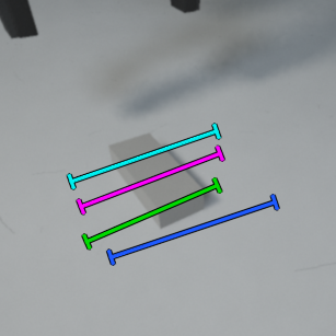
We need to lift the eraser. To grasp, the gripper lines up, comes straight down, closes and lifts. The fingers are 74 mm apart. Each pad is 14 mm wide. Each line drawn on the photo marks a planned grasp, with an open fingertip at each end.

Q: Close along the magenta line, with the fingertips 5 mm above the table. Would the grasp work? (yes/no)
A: yes
